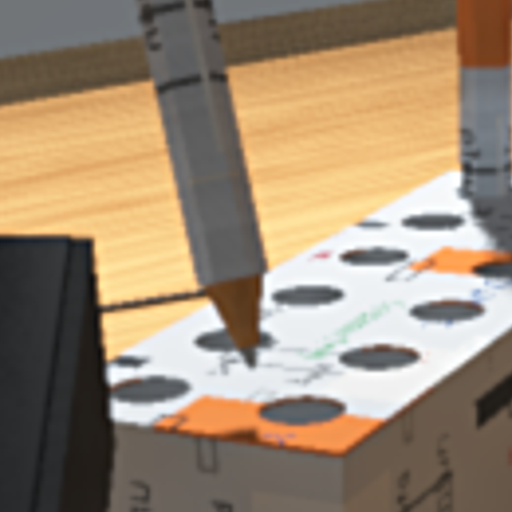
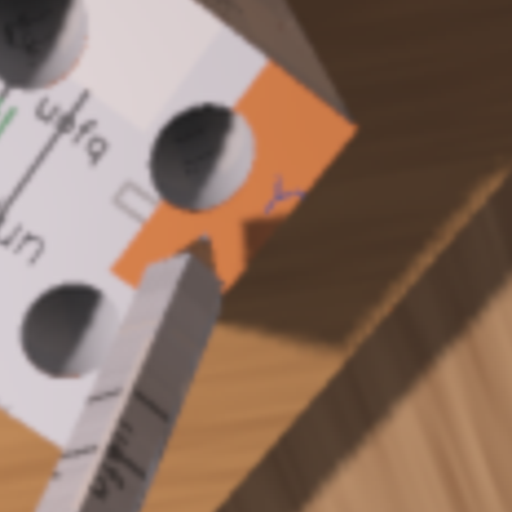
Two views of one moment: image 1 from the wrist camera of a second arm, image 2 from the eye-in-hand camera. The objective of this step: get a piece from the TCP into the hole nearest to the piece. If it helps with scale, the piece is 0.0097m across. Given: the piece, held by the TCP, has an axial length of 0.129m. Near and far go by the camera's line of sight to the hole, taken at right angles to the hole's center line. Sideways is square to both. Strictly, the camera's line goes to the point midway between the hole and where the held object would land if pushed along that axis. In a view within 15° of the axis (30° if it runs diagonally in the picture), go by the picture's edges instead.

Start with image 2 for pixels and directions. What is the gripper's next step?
Tilt the piece's back end 21 degrees right, pivoting on its leading end. Move the piece 3 mm right and 6 mm closer to the camera. Then slide it straight in.

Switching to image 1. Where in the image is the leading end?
(252, 369)

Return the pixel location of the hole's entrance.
(302, 410)

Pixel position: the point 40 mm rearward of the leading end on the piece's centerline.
(188, 71)

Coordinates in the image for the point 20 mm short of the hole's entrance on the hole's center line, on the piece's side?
(295, 265)

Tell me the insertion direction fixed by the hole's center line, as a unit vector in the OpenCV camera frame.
[0.04, 0.94, 0.35]

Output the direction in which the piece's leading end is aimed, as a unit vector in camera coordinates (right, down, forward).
[0.21, 0.98, 0.03]

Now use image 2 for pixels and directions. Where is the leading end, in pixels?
(205, 238)

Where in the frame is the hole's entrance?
(201, 159)

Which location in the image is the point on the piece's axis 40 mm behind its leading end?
(119, 441)

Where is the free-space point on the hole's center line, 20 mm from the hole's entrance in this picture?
(228, 229)

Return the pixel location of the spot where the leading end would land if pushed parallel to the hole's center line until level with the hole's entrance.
(198, 216)

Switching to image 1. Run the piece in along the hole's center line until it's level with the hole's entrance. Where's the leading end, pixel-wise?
(255, 414)
